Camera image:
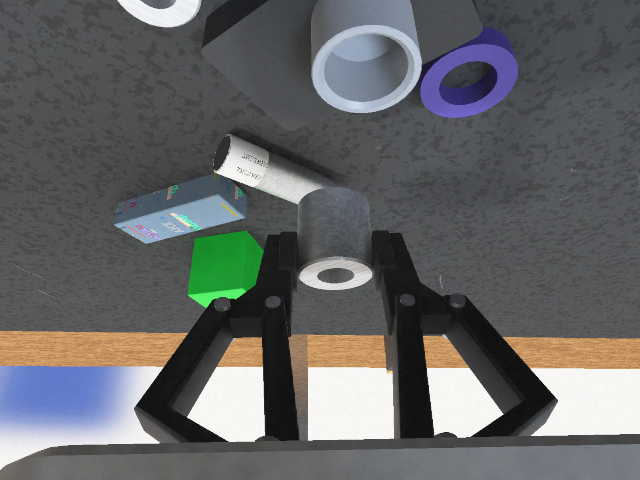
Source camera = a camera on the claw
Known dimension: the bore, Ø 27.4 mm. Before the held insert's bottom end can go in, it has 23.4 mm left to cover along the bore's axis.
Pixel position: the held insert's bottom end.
(333, 207)
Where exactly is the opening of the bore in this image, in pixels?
(366, 74)
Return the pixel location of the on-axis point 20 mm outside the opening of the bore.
(370, 121)
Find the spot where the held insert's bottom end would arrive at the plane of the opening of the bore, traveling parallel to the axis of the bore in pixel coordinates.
(331, 159)
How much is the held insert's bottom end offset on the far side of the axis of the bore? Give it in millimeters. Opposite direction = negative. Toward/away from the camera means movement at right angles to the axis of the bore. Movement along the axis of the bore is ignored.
42
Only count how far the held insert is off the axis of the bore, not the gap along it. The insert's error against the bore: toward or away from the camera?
Away
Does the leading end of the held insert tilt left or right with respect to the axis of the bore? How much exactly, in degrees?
0°
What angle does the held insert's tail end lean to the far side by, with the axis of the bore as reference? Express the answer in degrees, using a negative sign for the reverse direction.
-1
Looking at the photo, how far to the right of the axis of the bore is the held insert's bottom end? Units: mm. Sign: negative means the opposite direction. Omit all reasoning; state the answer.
-14
